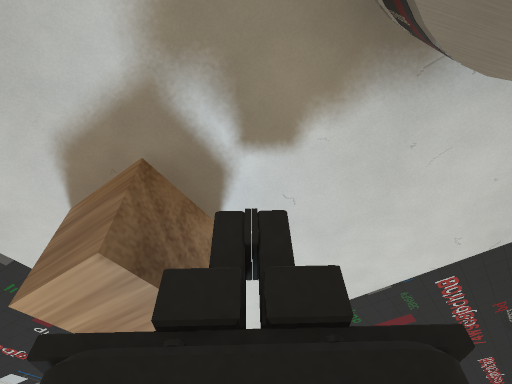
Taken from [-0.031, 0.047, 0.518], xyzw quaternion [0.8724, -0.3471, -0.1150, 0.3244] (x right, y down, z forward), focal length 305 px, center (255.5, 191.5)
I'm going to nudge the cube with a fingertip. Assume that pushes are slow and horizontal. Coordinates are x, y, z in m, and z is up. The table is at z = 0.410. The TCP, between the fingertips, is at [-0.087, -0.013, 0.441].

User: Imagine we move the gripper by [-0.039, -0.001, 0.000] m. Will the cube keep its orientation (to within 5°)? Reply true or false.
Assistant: false
